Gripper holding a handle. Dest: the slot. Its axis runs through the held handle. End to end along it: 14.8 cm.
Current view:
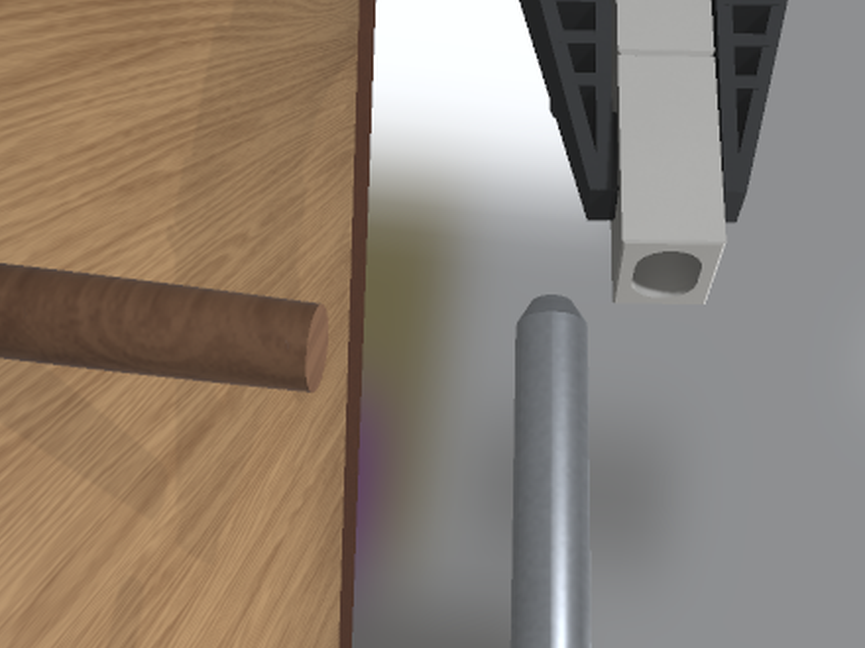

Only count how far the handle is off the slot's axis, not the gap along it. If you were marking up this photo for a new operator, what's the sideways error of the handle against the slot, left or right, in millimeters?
Left, 17.3 mm
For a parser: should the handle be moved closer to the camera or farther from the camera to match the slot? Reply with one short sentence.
It should be moved farther from the camera.
